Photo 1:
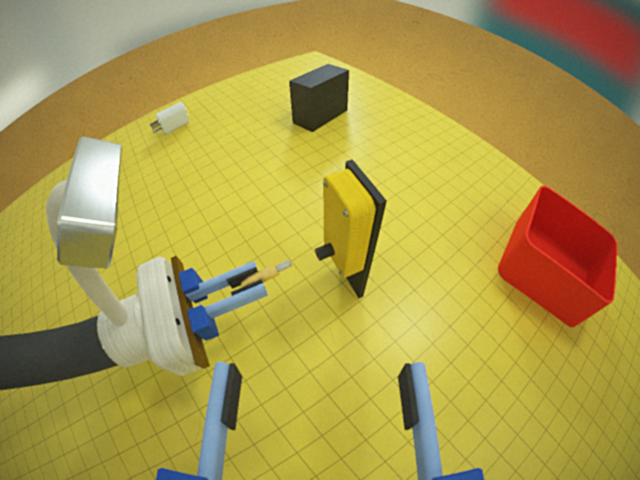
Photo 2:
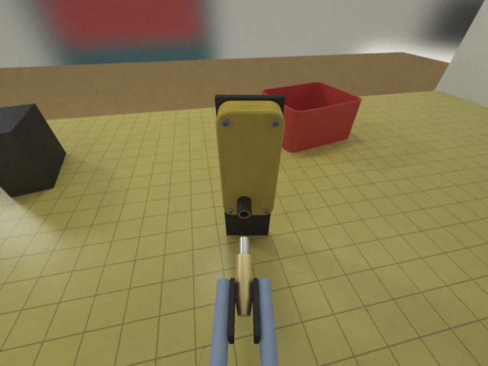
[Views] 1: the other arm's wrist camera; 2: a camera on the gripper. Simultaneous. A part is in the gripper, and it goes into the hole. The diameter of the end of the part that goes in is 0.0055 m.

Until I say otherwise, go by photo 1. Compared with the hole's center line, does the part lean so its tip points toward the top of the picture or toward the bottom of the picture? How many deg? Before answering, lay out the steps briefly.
Tip at (290, 262)
30 mm back along its center line: (252, 281)
If it were straight, that would be at (251, 278)
The difference has a component of 3.1 px toward the bottom of the picture
At about 1.43 px/mm, that's 3.1 / 1.43 = 2.2 mm
Its rear end leans asin(2.2 / 30) = 4° that way, so its tip points toward the top of the picture
=> up, 4°
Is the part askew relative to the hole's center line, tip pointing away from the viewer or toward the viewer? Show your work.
If it were straight, the part would be seen about 83° from end-on
It's seen about 90° from end-on
Its rear end leans 90 - 83 = 7° away from the viewer, so its tip points toward the viewer
=> toward
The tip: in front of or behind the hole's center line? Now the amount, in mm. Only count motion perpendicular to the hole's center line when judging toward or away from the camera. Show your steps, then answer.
Photo 1: tip at (290, 262), hole at (317, 254)
Photo 2: tip at (244, 237), hole at (244, 214)
Let g be the gap along the axis, d the offset away from photo 1's camera, and s the offset downward in photo 1
s ≈ -1.9 mm
In photo 1 it looks 19.4 mm out along the axis: 0.98 g + 0.21 d = 19.4
In photo 2 it looks -0.1 mm across the axis (right is positive): -0.51 d + 0.86 s = -0.1
Solving: g = 20.4 mm, d = -3.0 mm
=> in front, 3.0 mm
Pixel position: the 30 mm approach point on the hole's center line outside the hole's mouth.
(279, 270)
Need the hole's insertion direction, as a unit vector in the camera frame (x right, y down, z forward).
[0.90, -0.36, 0.23]
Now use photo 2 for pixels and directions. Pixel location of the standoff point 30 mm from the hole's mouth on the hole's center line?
(244, 256)
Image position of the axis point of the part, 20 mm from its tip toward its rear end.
(244, 274)
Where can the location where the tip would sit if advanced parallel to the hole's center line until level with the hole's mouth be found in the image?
(244, 210)
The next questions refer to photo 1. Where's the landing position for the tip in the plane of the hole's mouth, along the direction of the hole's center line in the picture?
(317, 252)
